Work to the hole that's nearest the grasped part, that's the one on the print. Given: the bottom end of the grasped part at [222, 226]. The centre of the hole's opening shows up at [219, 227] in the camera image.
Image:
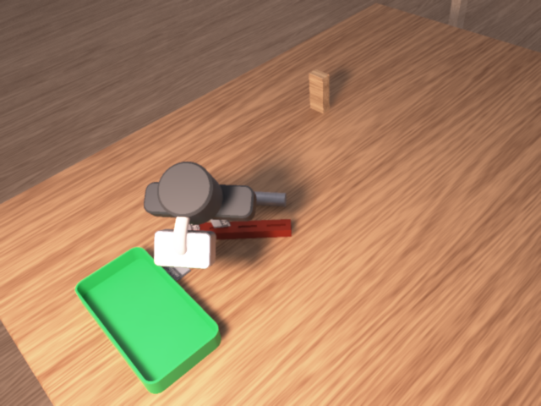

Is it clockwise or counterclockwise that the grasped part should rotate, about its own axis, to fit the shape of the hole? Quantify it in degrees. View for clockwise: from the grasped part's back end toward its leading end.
counterclockwise, 7 degrees
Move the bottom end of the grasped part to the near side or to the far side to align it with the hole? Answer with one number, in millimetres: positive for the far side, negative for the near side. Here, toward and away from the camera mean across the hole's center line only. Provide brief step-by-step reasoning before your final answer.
Leading end at [222, 226], hole at [219, 227]
Gap along the axis ≈ 2.8 mm
Pushed straight in, it lands at [222, 227]
Its miss has a component of 1.2 px to the near side
Scale that way ≈ 0.52 px/mm
Offset = 1.2 / 0.52 = 2.3 mm
=> 2.3
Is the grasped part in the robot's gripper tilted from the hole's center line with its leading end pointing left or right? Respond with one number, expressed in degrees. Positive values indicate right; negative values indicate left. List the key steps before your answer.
Leading end at [222, 226]
10 mm back along its center line: [219, 221]
If it were straight, that would be at [221, 221]
The difference has a component of 1.6 px left
At about 0.74 px/mm, that's 1.6 / 0.74 = 2.2 mm
Its back end leans asin(2.2 / 10) = 13° that way, so its leading end points right
=> 13
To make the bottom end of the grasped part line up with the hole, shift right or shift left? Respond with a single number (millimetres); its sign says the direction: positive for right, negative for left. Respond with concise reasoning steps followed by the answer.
Leading end at [222, 226], hole at [219, 227]
Gap along the axis ≈ 2.8 mm
Pushed straight in, it lands at [222, 227]
Its miss has a component of 3.7 px right
Scale that way ≈ 0.73 px/mm
Offset = 3.7 / 0.73 = 5.1 mm
=> -5.1
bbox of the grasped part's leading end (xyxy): [214, 225, 230, 228]
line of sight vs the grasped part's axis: 50 degrees
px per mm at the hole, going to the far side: 0.5
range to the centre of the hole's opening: 69.9 cm
